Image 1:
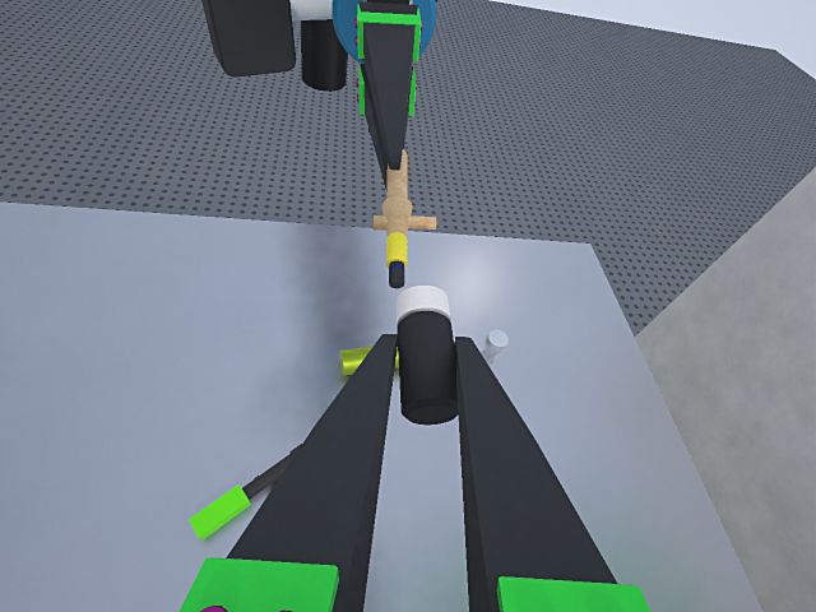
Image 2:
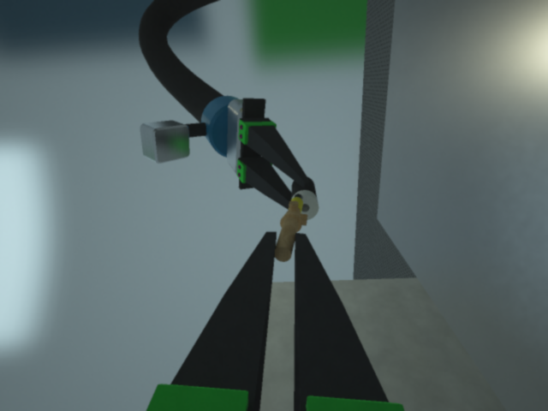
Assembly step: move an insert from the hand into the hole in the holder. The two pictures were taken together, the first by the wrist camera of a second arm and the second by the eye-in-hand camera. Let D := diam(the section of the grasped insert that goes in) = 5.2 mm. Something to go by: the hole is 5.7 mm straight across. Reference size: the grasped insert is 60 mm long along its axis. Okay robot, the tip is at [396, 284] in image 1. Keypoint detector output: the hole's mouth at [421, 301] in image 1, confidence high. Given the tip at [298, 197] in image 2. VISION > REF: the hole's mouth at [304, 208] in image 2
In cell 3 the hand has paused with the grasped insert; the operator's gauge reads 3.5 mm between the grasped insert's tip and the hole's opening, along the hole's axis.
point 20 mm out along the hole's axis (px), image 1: [417, 256]
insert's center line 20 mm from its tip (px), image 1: [396, 235]
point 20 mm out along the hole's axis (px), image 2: [306, 222]
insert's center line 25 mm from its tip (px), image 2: [293, 216]
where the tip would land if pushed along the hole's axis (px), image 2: [298, 195]
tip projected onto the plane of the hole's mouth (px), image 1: [397, 293]
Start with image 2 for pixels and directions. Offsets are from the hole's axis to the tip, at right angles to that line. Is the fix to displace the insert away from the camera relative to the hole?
Yes
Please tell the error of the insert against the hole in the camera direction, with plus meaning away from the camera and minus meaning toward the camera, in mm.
-9.0 mm
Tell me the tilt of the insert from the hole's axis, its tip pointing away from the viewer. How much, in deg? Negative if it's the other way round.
-1
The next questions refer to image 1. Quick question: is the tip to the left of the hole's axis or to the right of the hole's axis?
left
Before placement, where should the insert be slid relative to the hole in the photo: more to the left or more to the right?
It should be slid more to the right.
